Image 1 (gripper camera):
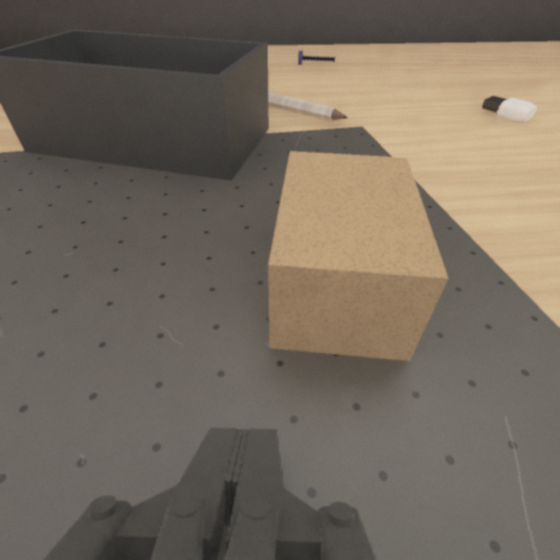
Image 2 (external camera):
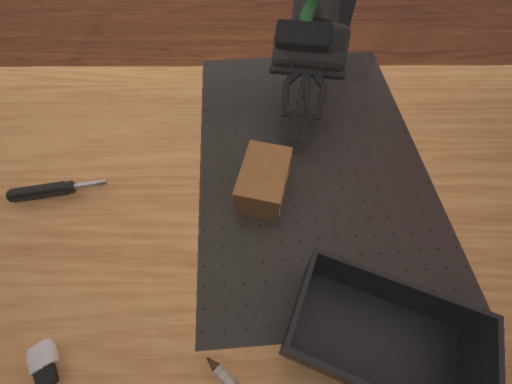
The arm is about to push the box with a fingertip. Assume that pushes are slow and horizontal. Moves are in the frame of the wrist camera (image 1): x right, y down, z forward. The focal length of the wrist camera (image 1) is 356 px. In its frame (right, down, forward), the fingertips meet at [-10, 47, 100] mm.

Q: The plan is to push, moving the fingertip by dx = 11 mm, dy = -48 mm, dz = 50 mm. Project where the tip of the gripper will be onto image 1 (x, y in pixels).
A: [281, 276]

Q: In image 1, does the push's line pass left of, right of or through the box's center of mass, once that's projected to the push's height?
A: Left of it

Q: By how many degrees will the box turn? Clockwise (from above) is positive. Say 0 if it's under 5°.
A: 21
